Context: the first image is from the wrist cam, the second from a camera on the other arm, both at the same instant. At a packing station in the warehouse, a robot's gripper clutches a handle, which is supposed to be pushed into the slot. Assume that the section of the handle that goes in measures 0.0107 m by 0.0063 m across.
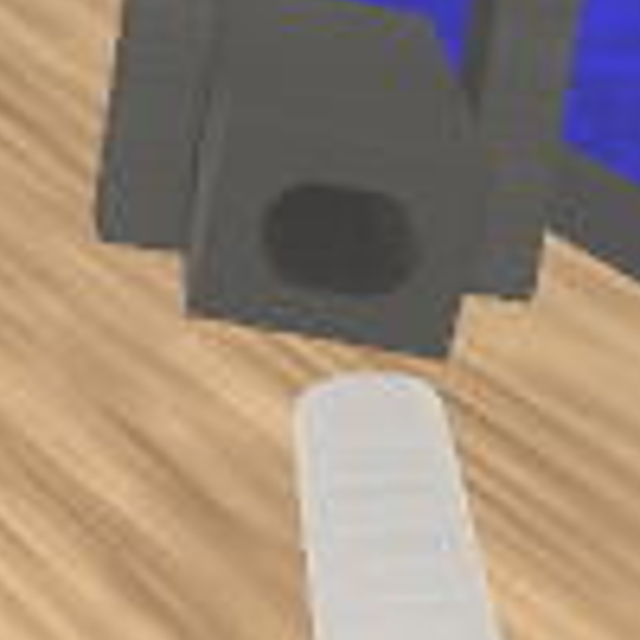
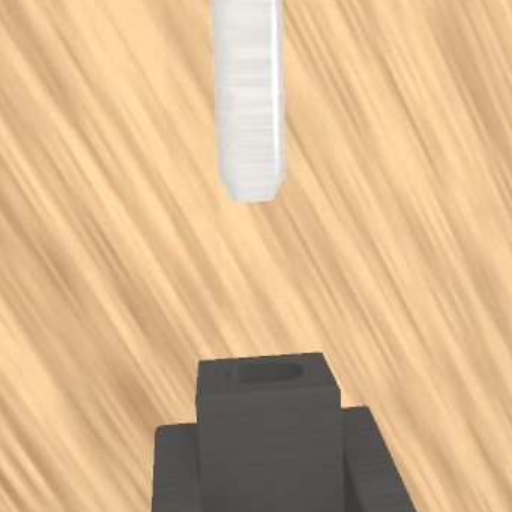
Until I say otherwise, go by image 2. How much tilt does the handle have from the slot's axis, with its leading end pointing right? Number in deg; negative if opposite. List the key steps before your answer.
Leading end at (252, 200)
20 mm back along its center line: (248, 68)
If it were straight, that would be at (245, 68)
The difference has a component of 3.8 px right
At about 6.62 px/mm, that's 3.8 / 6.62 = 0.6 mm
Its back end leans asin(0.6 / 20) = 2° that way, so its leading end points left
=> -2

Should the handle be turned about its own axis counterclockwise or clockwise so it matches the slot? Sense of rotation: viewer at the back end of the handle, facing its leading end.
Clockwise

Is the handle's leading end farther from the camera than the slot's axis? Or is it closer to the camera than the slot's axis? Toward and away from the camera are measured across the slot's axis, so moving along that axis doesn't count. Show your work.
Image 2: leading end at (252, 200), slot at (263, 372)
Image 1: leading end at (364, 398), slot at (341, 241)
Let g be the gap along the axis, d the offset away from image 2's camera, and s the offset to the right in image 2
s ≈ -0.1 mm
In image 2 it looks 26.7 mm out along the axis: 0.94 g + 0.34 d = 26.7
In image 1 it looks 11.2 mm out along the axis: 0.32 g + 0.82 d - 0.47 s = 11.2
Solving: g = 27.3 mm, d = 2.9 mm
=> Farther
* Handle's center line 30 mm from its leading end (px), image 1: (395, 574)
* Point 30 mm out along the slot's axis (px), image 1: (377, 375)
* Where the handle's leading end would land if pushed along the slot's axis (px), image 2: (262, 366)
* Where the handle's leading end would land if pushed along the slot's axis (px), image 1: (333, 274)
